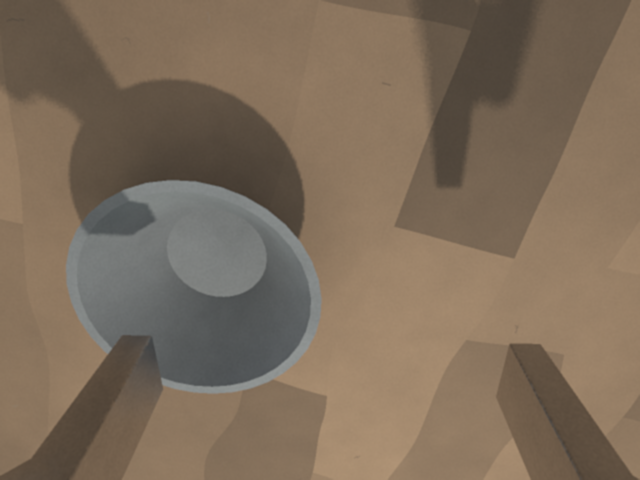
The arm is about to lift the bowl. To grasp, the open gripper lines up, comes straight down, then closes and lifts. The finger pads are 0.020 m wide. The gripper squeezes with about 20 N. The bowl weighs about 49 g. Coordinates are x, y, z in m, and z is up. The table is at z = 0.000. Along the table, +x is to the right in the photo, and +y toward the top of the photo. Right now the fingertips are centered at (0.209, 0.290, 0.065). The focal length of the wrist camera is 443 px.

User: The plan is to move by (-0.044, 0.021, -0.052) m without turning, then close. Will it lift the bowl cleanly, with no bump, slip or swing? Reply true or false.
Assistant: true

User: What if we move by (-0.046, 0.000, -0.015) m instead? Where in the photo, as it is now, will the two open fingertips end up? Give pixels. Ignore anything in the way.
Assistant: (27, 327) and (332, 333)

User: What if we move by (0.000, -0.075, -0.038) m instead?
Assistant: (218, 433) and (439, 439)

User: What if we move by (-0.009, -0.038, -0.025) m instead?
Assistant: (175, 394) and (434, 400)

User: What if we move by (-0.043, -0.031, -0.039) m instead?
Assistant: (98, 352) and (340, 357)

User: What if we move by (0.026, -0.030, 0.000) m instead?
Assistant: (258, 440) and (570, 449)

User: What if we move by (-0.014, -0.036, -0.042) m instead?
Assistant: (174, 356) and (412, 362)
